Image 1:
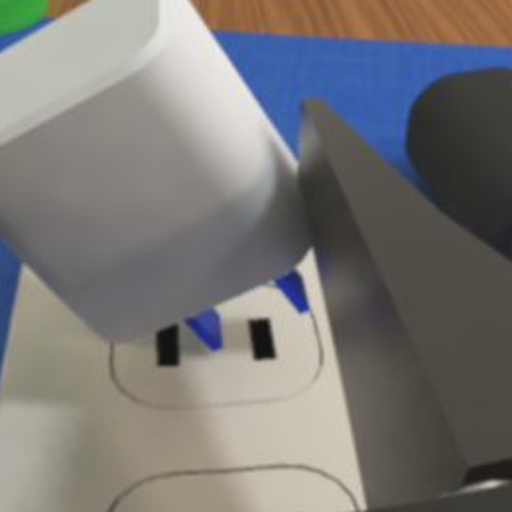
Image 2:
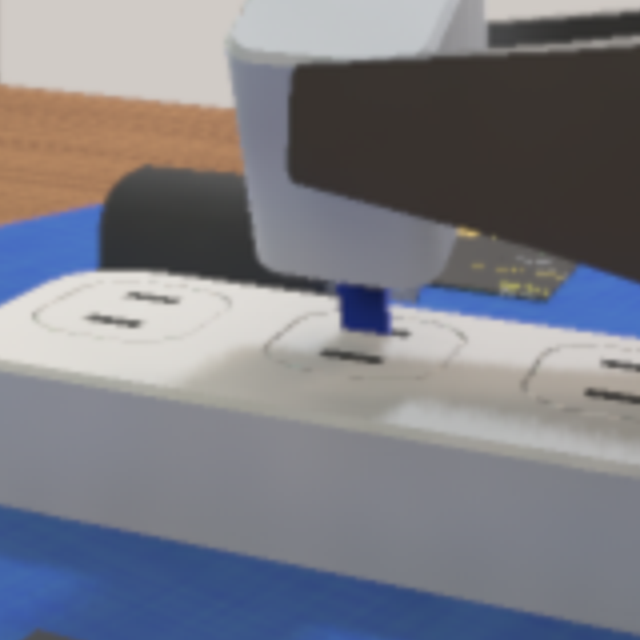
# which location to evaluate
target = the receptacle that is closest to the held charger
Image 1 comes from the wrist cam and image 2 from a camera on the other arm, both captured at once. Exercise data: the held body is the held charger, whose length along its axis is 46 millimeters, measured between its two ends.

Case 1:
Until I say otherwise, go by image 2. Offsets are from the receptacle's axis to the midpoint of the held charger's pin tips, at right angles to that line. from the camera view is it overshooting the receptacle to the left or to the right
to the right

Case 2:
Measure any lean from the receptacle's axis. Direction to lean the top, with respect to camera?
Away from the camera.

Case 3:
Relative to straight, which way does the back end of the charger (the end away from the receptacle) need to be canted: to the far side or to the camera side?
Far side

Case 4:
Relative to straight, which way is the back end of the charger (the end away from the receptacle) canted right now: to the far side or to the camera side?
Camera side

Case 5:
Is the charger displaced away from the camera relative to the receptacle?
Yes

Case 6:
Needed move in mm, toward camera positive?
5.8 mm

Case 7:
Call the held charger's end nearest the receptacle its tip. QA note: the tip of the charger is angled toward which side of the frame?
Right
